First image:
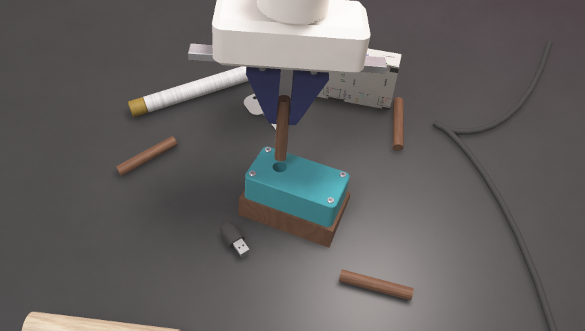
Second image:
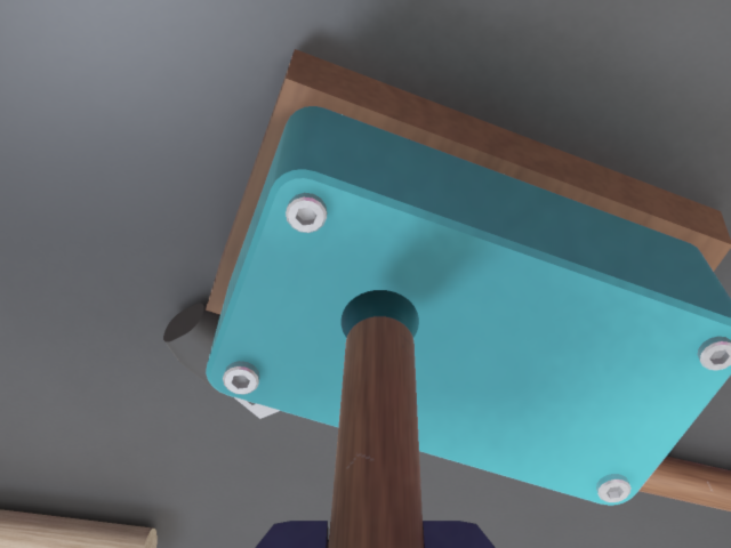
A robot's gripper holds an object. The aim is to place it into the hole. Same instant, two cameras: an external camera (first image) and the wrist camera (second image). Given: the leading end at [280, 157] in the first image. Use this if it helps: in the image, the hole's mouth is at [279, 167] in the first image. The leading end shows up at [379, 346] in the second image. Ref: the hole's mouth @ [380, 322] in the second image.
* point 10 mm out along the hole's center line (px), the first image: [280, 158]
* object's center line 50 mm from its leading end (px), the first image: [283, 105]
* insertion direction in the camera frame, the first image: [-0.08, 0.72, 0.69]
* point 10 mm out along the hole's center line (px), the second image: [380, 364]
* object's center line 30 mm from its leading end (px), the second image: [377, 500]
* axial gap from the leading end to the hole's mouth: 8 mm
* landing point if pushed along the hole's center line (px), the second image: [379, 311]
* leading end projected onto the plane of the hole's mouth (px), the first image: [279, 165]
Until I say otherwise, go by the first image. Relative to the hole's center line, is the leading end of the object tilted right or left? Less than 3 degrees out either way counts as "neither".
neither
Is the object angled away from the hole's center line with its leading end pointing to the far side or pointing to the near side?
near side
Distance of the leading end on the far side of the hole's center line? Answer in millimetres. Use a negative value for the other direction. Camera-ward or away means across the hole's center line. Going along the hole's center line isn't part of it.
2
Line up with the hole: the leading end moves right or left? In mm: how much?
0 mm
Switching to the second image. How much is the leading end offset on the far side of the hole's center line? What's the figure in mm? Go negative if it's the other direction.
-2
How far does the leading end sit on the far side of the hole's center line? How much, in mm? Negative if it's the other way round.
-2
